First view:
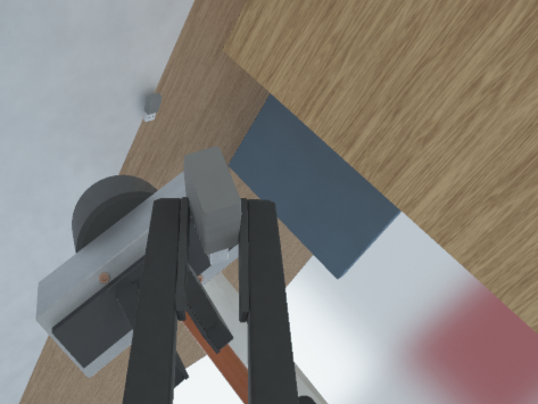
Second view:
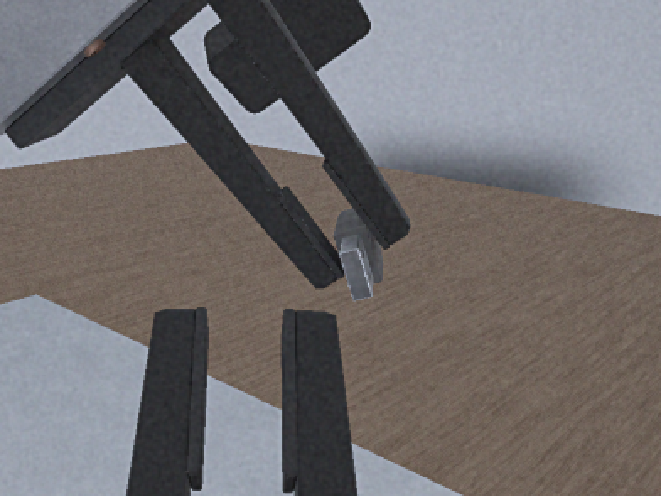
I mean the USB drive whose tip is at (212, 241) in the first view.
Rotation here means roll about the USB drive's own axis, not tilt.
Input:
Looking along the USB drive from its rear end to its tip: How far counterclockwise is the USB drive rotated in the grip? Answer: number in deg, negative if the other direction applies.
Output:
19.8
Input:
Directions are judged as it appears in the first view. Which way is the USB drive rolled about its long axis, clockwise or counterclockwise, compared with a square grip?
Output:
Counterclockwise
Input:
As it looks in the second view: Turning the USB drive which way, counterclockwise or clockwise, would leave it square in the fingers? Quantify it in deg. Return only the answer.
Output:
Counterclockwise, 19.8 degrees
